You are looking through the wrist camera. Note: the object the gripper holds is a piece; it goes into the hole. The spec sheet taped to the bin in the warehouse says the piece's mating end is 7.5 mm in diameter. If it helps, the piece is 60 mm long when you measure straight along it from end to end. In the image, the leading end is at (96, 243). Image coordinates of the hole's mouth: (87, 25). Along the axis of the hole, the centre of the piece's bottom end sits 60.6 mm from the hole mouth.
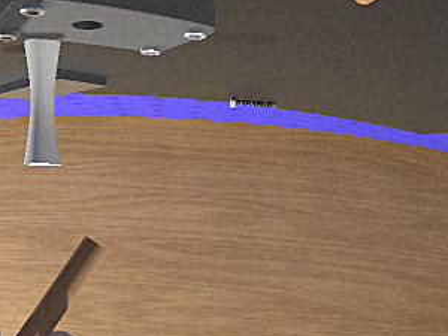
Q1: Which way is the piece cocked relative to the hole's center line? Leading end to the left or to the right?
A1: Right
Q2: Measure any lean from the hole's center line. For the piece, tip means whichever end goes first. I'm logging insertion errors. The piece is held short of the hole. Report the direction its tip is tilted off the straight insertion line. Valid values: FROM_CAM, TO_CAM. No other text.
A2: FROM_CAM
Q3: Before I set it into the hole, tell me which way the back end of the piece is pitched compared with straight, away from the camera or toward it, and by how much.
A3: Toward the camera by 11°
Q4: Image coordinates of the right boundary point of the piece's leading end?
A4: (107, 251)
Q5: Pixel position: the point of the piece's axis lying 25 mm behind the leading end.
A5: (44, 318)
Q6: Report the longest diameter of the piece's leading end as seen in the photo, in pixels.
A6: 27 px
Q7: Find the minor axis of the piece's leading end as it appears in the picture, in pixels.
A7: 2 px
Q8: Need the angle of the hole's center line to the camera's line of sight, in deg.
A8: 73°
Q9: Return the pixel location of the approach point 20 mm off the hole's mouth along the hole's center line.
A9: (88, 95)
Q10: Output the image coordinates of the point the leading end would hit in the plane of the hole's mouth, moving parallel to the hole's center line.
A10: (97, 26)
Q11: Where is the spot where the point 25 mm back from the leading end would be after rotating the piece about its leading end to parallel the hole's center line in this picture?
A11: (93, 331)
